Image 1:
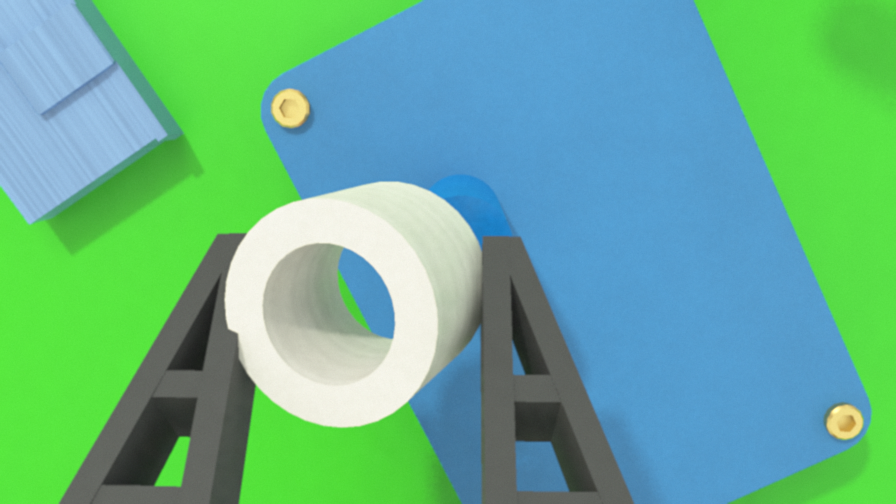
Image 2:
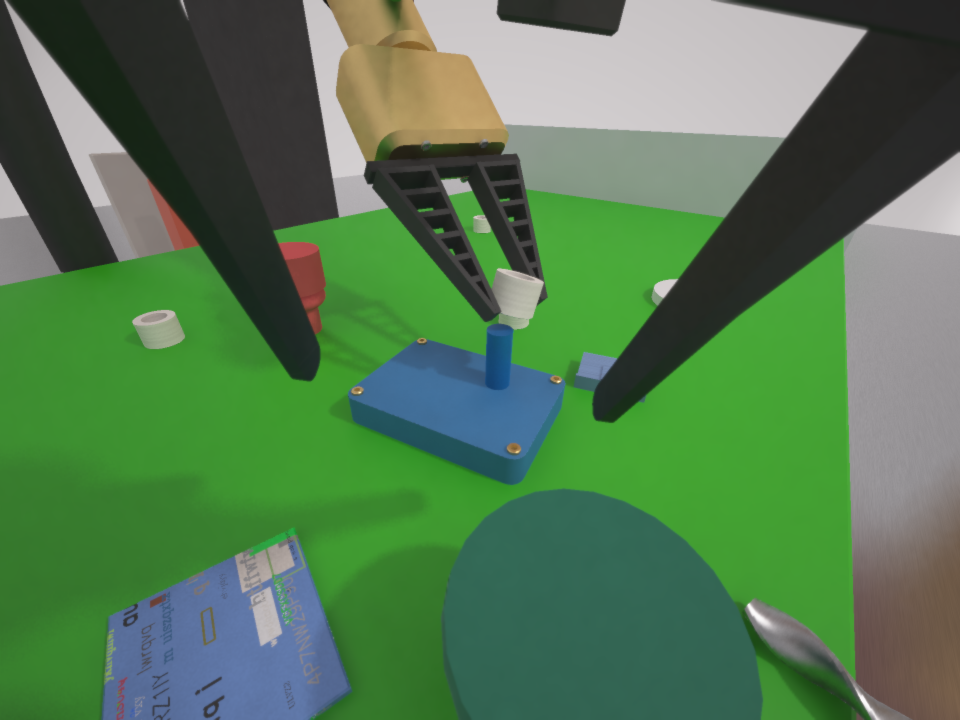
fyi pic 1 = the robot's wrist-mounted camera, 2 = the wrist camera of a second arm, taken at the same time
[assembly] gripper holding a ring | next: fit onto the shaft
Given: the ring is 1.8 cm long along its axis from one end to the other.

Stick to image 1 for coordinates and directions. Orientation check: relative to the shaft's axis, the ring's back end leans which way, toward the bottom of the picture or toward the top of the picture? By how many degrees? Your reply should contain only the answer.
1 degree down
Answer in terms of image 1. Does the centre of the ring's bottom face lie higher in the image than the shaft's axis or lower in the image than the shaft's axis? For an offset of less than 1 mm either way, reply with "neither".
lower
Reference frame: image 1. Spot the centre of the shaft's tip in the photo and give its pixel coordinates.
(461, 247)
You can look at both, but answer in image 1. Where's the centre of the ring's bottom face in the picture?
(393, 279)
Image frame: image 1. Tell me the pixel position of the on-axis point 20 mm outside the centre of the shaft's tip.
(462, 278)
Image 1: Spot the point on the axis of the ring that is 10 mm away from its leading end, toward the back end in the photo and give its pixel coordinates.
(359, 297)
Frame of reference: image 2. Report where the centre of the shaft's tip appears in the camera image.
(500, 329)
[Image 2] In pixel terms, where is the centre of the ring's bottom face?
(509, 310)
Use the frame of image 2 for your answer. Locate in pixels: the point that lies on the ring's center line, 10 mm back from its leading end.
(515, 291)
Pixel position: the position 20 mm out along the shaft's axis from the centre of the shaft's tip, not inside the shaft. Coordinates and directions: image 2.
(501, 291)
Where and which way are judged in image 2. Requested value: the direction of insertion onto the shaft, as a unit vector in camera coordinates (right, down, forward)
[-0.02, 0.84, 0.54]
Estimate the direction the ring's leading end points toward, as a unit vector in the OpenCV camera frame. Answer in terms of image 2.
[-0.26, 0.90, 0.35]
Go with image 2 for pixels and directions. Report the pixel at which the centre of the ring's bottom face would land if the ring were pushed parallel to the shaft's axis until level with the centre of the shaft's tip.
(509, 323)
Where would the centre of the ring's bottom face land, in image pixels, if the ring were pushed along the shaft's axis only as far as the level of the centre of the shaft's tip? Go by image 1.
(397, 268)
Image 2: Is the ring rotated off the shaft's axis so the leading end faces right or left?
left
